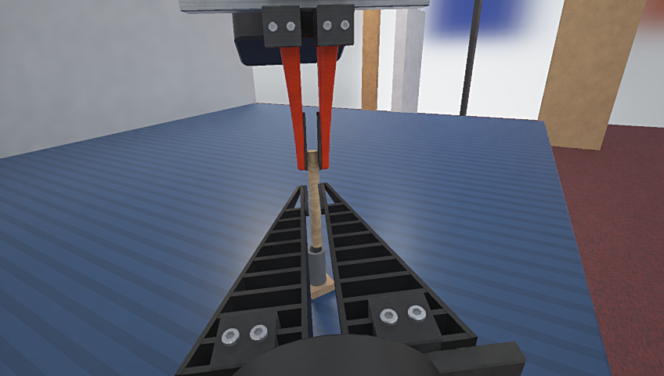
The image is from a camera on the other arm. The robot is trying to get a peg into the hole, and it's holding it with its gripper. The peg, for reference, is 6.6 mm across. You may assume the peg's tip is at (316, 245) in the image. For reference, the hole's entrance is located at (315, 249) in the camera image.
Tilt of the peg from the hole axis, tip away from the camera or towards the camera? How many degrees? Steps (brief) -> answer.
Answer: Tip at (316, 245)
50 mm back along its center line: (313, 173)
If it were straight, that would be at (314, 175)
The difference has a component of 1.5 px away from the camera
At about 0.57 px/mm, that's 1.5 / 0.57 = 2.6 mm
Its top leans asin(2.6 / 50) = 3° that way, so its tip points towards the camera
Final answer: Towards, 3°
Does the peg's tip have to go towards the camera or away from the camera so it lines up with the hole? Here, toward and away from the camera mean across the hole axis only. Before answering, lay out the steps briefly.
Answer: Tip at (316, 245), hole at (315, 249)
Gap along the axis ≈ 0.2 mm
Pushed straight in, it lands at (317, 246)
Its miss has a component of 3.0 px away from the camera
Scale that way ≈ 0.83 px/mm
Offset = 3.0 / 0.83 = 3.6 mm
Final answer: Towards
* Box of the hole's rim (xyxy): [309, 245, 321, 252]
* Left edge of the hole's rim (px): (309, 249)
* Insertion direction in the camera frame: [0.03, 0.92, 0.39]
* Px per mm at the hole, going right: 1.5
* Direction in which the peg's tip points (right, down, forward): [0.04, 0.94, 0.34]
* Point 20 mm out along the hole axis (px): (314, 222)
